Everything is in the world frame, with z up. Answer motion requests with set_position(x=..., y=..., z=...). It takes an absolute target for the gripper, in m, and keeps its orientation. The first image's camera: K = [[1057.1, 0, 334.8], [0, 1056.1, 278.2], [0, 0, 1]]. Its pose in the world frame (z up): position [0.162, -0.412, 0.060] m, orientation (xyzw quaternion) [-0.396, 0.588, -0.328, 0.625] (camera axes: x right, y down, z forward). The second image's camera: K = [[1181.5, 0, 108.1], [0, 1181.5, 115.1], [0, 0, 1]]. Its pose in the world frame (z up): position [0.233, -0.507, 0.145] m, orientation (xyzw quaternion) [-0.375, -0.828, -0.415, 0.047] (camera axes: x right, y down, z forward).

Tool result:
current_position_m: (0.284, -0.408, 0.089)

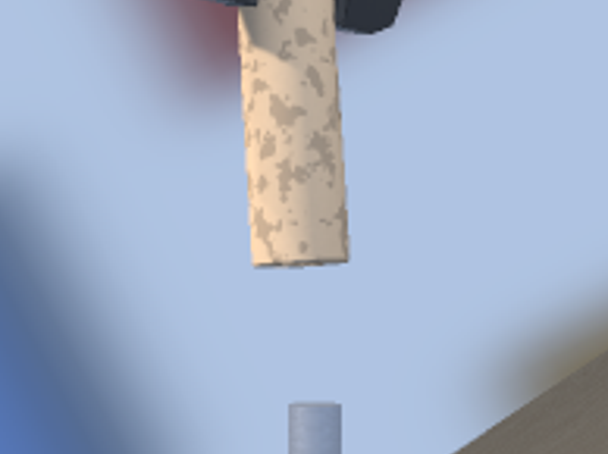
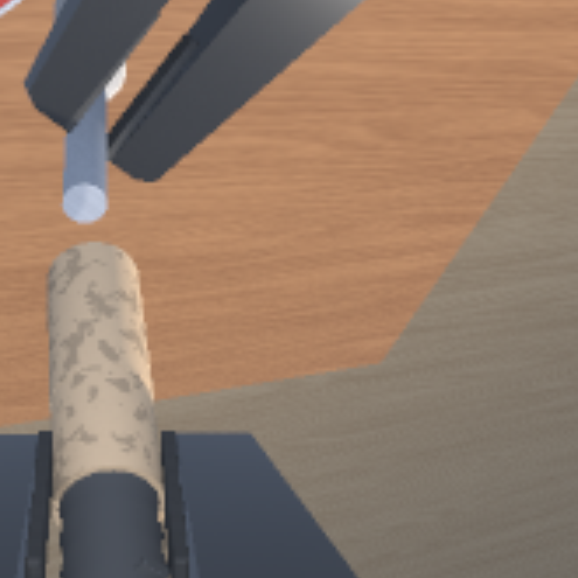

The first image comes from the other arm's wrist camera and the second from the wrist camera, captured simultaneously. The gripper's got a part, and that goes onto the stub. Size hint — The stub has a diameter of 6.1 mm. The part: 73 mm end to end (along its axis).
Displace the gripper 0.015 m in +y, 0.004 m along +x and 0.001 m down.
set_position(x=0.288, y=-0.393, z=0.088)
